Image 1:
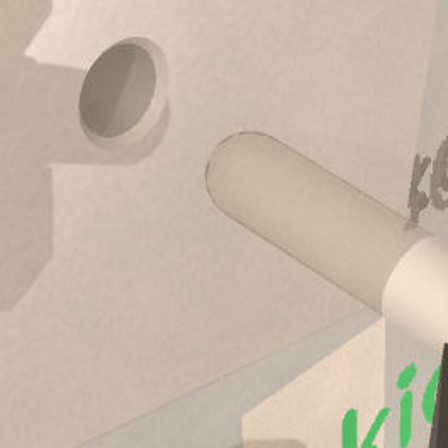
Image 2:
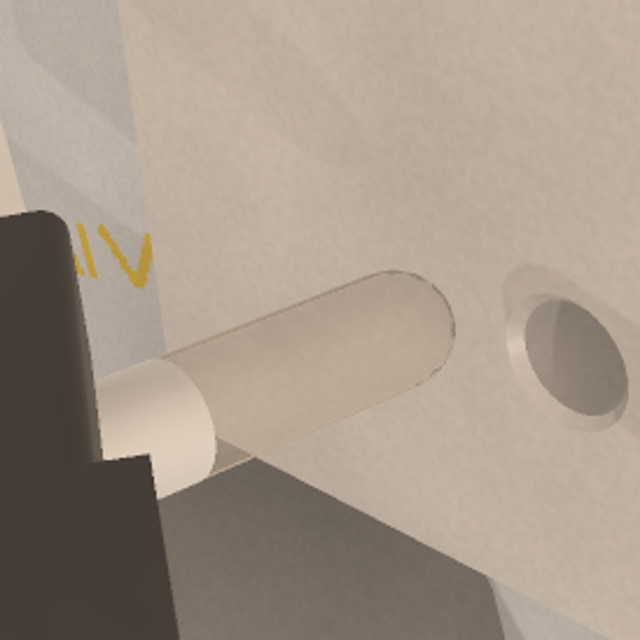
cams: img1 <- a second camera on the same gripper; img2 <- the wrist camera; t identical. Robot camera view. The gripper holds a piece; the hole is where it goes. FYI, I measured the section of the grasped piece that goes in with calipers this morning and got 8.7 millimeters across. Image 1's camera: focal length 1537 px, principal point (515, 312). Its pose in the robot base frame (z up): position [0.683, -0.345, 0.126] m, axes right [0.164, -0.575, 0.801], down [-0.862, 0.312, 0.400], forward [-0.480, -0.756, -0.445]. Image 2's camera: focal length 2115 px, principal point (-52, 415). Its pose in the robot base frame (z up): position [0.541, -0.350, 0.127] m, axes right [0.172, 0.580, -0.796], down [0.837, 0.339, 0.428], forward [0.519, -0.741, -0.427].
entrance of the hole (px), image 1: (125, 94)
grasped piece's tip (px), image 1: (218, 156)
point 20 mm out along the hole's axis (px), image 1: (282, 170)
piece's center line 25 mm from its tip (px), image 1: (418, 282)
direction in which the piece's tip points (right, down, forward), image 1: [-0.79, -0.49, 0.36]
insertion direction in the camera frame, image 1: [-0.80, -0.40, 0.44]
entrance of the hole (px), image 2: (566, 363)
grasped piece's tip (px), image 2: (435, 313)
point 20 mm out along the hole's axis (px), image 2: (370, 485)
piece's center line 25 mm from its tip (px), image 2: (165, 424)
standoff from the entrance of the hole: 6.8 mm
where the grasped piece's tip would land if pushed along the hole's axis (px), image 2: (500, 275)
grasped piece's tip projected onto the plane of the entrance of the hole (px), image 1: (169, 132)
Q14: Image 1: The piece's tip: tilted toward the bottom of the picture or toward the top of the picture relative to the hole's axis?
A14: up
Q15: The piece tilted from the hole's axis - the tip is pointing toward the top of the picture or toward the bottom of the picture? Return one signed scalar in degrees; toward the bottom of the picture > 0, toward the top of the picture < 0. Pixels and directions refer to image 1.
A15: -5
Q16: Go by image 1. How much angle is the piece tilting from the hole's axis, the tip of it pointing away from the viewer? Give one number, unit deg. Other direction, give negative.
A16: -5
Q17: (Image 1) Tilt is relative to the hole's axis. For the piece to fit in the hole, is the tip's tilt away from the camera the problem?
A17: No
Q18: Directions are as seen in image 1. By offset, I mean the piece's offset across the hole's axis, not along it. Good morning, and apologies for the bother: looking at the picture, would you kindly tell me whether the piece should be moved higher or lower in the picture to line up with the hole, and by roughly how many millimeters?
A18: Higher, by 1.4 mm
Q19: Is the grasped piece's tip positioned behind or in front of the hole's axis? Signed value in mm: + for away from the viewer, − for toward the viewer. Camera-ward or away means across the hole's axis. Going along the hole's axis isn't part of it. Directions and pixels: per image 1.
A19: 7.9
